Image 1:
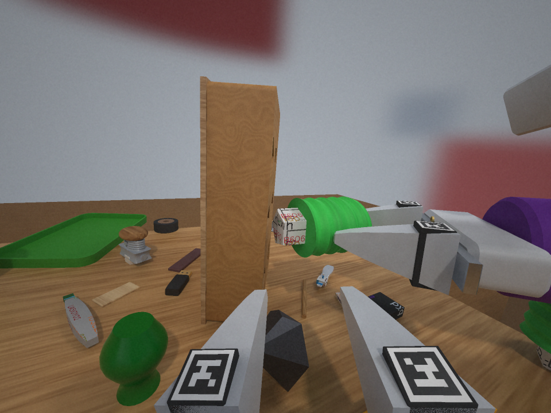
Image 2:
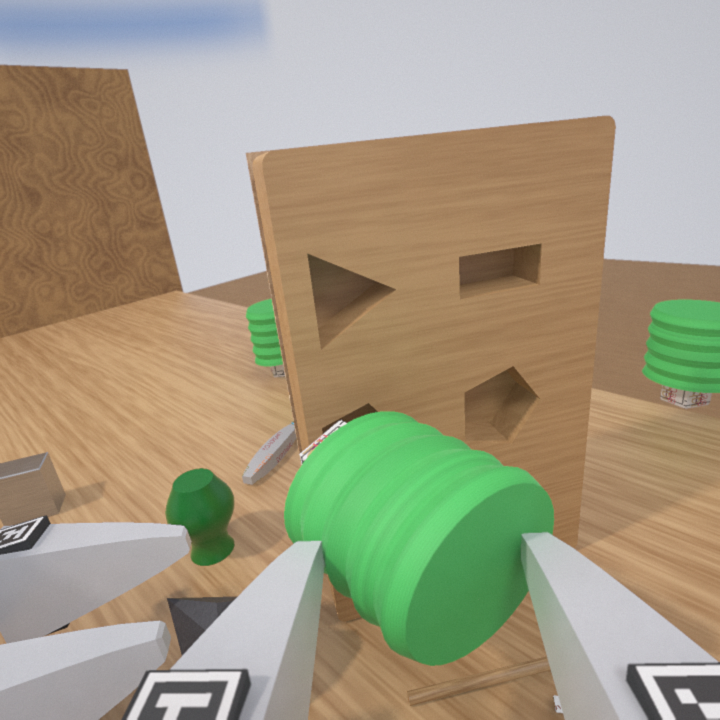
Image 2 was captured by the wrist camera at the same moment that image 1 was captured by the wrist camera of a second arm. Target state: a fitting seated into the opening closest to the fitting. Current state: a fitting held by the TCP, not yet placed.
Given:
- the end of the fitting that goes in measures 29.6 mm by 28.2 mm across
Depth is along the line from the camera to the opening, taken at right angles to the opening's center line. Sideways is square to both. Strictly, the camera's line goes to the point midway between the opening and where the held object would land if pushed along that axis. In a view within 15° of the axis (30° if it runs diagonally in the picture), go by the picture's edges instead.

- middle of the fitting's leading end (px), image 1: [277, 228]
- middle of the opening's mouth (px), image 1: [267, 223]
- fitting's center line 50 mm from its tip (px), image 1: [332, 224]
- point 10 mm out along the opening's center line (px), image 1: [279, 224]
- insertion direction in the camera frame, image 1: [-1.00, -0.08, 0.02]
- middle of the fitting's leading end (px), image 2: [333, 461]
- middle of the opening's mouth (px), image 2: [359, 442]
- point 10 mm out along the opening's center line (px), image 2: [367, 456]
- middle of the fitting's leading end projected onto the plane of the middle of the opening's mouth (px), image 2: [328, 448]
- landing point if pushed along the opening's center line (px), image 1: [266, 227]
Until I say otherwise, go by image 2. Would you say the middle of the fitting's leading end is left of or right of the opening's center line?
left
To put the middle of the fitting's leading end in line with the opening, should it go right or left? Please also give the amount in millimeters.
right, 11 mm
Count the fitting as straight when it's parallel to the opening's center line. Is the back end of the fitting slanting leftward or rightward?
It slants rightward.
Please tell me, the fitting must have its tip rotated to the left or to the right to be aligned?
To the right.
